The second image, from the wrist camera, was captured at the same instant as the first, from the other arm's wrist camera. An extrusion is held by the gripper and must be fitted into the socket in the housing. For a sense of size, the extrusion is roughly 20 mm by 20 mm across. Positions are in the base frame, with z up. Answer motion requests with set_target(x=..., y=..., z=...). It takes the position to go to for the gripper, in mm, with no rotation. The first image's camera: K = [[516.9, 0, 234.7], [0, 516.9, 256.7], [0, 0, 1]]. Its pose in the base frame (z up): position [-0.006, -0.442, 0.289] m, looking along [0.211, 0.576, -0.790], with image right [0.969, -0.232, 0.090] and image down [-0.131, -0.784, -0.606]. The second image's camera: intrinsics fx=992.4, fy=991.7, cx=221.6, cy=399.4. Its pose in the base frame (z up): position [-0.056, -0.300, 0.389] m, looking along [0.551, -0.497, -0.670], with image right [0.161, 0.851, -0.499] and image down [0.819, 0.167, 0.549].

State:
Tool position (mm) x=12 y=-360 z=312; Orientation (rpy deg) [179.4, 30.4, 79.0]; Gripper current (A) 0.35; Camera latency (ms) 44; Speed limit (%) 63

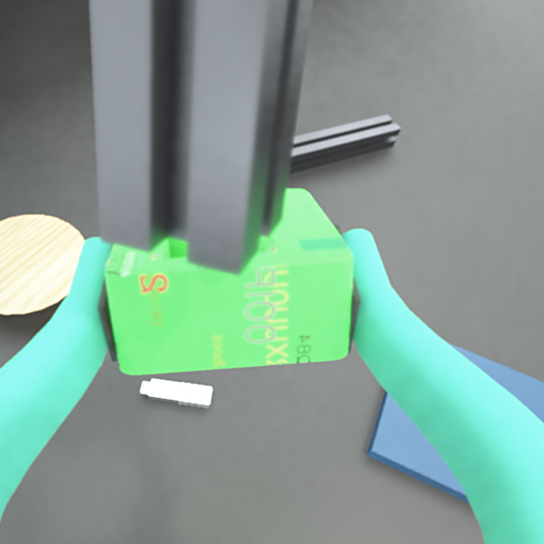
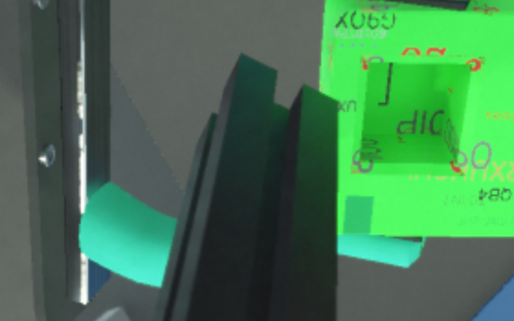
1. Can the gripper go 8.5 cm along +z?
set_target(x=12, y=-360, z=397)

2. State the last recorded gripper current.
0.35 A
